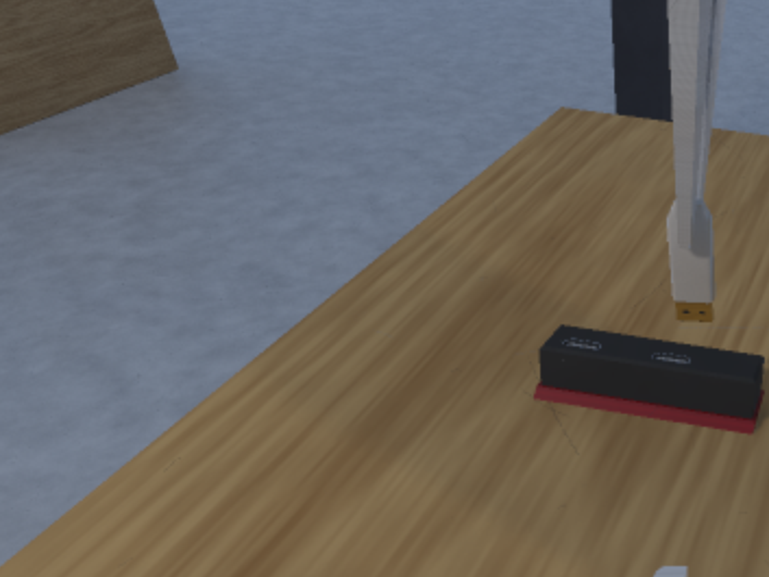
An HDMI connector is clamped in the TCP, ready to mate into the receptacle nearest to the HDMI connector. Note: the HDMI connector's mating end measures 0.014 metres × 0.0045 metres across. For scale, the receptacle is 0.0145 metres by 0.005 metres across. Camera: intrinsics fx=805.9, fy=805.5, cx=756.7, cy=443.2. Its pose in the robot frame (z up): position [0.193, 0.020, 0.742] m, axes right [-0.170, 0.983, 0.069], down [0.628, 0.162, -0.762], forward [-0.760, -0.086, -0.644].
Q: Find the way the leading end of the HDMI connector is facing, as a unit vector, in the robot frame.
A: [0.02, 0.08, -1.00]

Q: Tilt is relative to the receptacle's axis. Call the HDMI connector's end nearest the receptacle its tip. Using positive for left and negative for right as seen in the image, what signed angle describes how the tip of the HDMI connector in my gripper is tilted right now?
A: -6°

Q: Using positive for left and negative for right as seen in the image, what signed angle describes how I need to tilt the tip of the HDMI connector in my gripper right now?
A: 6°

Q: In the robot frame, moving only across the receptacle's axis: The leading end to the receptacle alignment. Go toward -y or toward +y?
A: -y

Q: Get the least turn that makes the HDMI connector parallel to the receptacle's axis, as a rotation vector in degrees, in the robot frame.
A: [-5, -6, -1]

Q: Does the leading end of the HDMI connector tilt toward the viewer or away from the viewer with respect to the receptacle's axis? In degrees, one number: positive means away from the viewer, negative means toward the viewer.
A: 4

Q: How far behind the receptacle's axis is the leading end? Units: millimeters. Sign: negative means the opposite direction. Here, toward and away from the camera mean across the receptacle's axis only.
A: -2.7

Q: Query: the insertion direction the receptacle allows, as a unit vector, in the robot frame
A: [0.12, 0.00, -0.99]

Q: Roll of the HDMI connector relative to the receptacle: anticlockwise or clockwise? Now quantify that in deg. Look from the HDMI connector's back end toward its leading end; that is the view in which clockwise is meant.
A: Can't tell exactly from this view: probably between 6° clockwise and 22° anticlockwise. I'd look again from closer, or from another side.
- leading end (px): (695, 318)
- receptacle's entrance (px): (671, 357)
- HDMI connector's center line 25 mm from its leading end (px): (692, 259)
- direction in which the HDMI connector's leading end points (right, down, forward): [0.01, 0.79, 0.62]
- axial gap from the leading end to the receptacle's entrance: 19.0 mm
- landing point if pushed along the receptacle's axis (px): (693, 362)
